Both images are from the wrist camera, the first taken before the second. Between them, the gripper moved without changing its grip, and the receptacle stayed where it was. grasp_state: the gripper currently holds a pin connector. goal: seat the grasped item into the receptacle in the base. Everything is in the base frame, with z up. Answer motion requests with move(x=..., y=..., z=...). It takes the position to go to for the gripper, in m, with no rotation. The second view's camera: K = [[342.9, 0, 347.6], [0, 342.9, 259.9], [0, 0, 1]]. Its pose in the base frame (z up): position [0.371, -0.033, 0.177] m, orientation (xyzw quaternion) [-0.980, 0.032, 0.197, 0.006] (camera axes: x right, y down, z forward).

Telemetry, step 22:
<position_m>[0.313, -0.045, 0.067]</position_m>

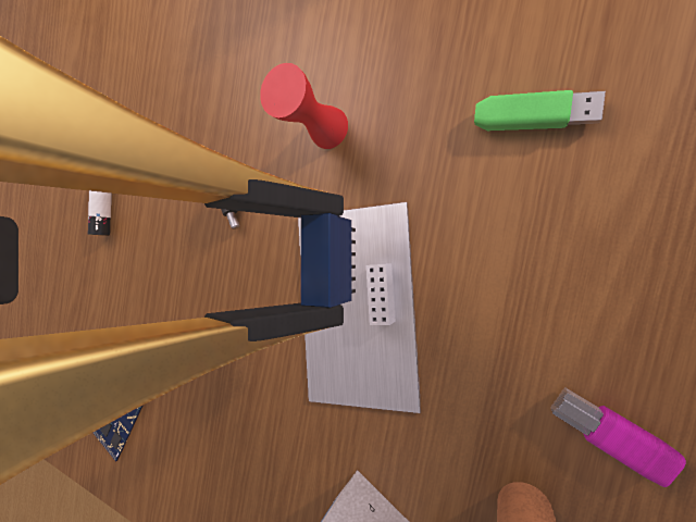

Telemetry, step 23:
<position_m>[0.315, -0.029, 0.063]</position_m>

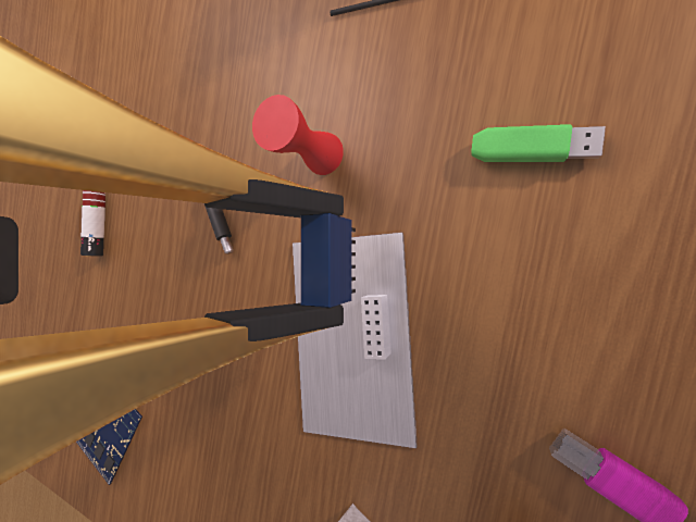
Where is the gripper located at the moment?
[0.315, -0.029, 0.063]

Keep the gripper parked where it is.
move(x=0.315, y=-0.029, z=0.063)

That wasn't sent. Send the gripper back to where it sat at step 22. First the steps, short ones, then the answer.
Now at [0.315, -0.029, 0.063]
Move by [-0.002, -0.016, 0.004]
x: 0.315 - 0.002 = 0.313
y: -0.029 - 0.016 = -0.045
z: 0.063 + 0.004 = 0.067
=> move(x=0.313, y=-0.045, z=0.067)
